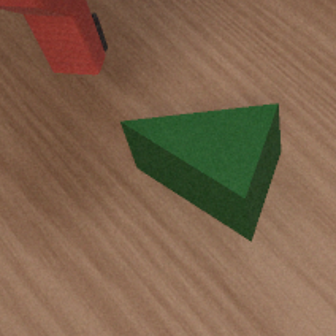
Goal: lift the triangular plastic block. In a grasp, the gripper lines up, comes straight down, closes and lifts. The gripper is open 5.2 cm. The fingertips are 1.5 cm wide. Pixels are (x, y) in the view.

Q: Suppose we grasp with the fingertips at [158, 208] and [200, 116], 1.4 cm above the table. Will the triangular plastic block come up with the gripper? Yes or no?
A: Yes
